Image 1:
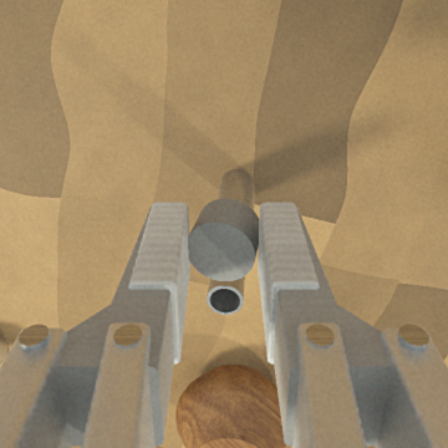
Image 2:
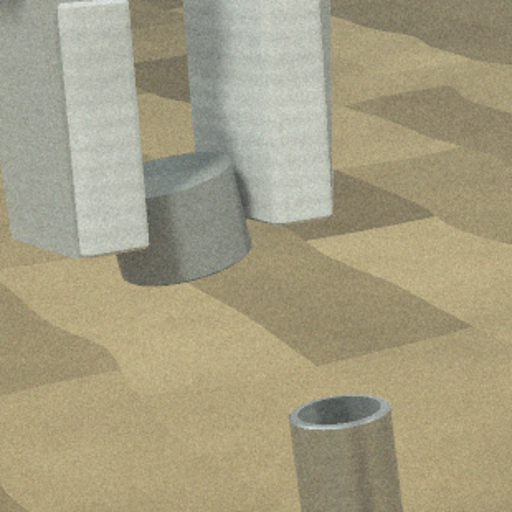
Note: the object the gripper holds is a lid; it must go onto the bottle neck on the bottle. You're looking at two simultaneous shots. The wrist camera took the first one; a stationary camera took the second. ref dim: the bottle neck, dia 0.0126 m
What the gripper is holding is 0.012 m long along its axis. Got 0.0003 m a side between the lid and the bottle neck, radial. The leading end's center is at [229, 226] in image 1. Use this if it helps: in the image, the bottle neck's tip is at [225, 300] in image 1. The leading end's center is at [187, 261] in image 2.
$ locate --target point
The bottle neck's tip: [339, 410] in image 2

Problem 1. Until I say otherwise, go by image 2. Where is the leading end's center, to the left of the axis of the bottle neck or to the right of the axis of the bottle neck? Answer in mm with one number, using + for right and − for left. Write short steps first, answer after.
Leading end at [187, 261], bottle neck at [339, 410]
Gap along the axis ≈ 12.6 mm
Pushed straight on, it lands at [200, 349]
Its miss has a component of 128.5 px left
Scale that way ≈ 7.77 px/mm
Offset = 128.5 / 7.77 = 16.5 mm
So: -16.5
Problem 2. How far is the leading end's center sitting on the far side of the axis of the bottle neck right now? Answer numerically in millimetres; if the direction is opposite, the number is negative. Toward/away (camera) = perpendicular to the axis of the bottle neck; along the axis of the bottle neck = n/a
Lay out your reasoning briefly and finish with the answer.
Image 2: leading end at [187, 261], bottle neck at [339, 410]
Image 1: leading end at [229, 226], bottle neck at [225, 300]
Let g be the gap along the axis, d the offset away from image 2's camera, and s the offset to the right in image 2
s ≈ -16.5 mm
In image 2 it looks 22.6 mm out along the axis: 0.95 g + 0.32 d + 0.01 s = 22.6
In image 1 it looks -19.6 mm out along the axis: 0.67 g - 0.67 d + 0.31 s = -19.6
Solving: g = 12.5 mm, d = 34.1 mm
So: 34.1
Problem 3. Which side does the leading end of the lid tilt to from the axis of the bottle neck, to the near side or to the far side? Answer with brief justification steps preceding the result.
Leading end at [187, 261]
10 mm back along its center line: [168, 191]
If it were straight, that would be at [176, 189]
The difference has a component of 1.2 px to the near side
At about 1.6 px/mm, that's 1.2 / 1.6 = 0.7 mm
Its rear end leans asin(0.7 / 10) = 4° that way, so its leading end points to the far side
So: Far side
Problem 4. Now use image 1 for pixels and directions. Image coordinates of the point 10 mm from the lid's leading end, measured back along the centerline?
[221, 247]
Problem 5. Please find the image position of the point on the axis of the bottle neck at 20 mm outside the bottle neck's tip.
[219, 348]
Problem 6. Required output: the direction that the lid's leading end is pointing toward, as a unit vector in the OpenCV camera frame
[0.21, -0.39, 0.90]
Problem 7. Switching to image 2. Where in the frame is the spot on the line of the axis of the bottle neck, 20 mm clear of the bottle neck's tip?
[319, 253]
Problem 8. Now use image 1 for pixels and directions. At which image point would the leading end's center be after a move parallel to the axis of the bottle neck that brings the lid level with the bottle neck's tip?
[232, 203]
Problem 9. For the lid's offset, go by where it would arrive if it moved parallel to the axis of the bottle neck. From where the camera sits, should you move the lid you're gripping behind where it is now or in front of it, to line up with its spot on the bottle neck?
Behind
